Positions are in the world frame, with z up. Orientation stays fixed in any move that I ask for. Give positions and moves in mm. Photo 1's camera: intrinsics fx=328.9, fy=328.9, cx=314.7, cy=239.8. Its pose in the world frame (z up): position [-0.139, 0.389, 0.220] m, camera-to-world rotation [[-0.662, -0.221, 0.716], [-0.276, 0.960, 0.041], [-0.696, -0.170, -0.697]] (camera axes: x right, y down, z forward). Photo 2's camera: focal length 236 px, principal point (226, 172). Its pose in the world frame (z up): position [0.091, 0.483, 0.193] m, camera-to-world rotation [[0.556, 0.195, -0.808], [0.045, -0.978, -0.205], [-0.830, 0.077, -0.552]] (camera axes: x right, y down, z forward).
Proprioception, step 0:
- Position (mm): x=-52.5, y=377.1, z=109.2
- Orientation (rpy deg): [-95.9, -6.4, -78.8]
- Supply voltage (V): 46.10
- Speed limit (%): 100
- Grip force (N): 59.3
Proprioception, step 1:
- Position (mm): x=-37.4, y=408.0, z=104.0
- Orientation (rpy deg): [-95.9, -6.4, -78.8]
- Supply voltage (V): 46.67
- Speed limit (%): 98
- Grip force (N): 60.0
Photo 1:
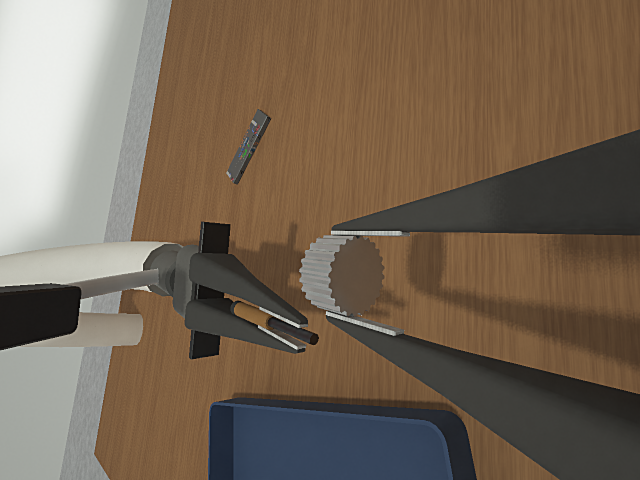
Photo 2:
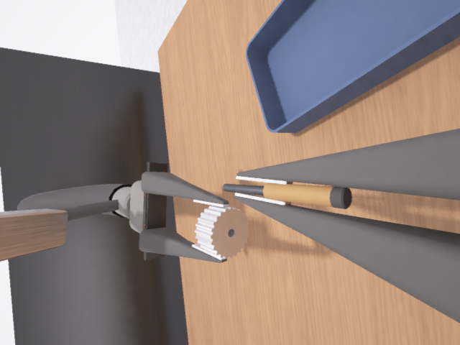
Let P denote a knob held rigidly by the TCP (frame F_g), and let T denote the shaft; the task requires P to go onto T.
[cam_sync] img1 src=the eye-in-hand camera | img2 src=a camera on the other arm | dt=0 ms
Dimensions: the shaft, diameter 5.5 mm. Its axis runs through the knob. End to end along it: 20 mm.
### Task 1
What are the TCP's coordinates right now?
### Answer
x=-37.4, y=408.0, z=104.0

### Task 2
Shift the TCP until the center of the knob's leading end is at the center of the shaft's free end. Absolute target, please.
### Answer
x=-42.9, y=439.8, z=106.6
